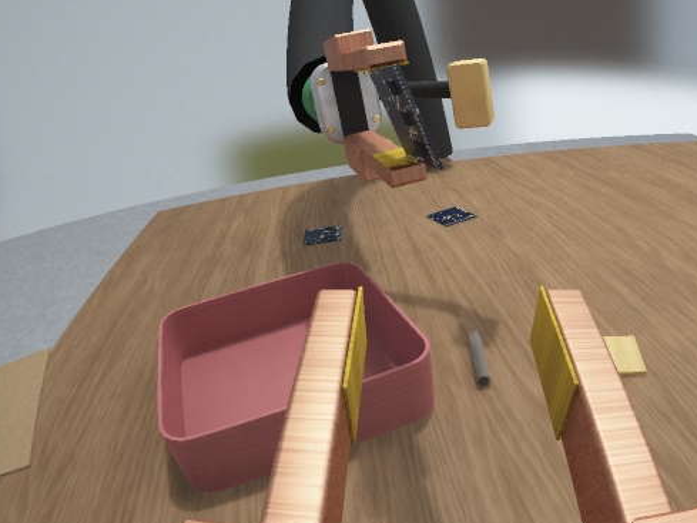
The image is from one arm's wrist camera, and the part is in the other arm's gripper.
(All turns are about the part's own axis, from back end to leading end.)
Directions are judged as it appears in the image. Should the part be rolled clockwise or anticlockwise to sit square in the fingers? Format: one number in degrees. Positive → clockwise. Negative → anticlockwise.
14

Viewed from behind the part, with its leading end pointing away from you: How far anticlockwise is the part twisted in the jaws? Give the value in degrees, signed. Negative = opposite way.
-14

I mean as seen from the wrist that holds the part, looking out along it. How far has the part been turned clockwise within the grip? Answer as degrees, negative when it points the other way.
14
